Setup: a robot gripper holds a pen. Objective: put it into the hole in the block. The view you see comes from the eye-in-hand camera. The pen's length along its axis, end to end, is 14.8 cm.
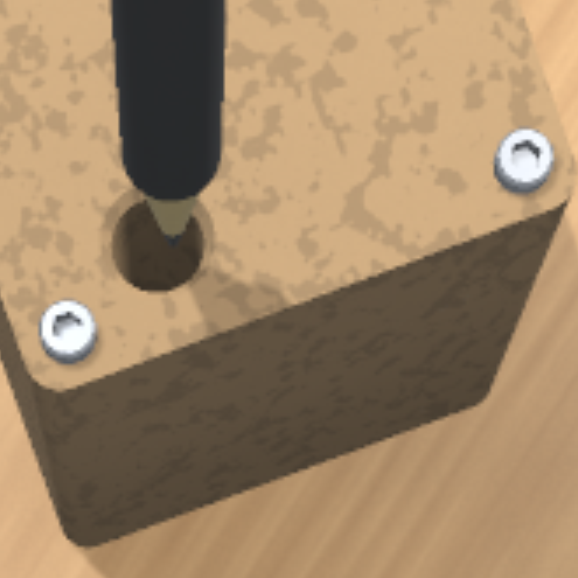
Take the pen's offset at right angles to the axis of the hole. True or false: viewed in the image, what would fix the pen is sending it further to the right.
False

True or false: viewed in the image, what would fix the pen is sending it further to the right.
False

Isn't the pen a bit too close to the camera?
Yes

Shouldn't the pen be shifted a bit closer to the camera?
No

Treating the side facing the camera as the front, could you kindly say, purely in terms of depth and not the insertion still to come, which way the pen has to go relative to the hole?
Toward the back
